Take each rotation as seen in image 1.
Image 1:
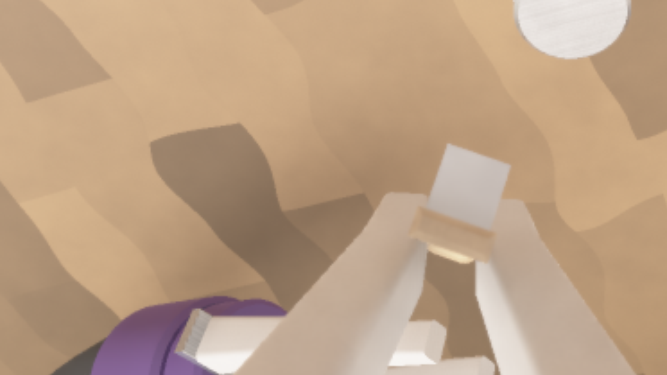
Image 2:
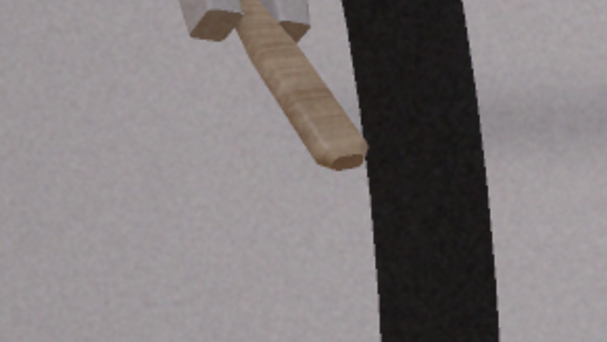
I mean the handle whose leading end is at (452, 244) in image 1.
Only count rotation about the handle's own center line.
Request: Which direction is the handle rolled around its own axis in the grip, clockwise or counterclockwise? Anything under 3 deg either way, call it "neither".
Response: Clockwise
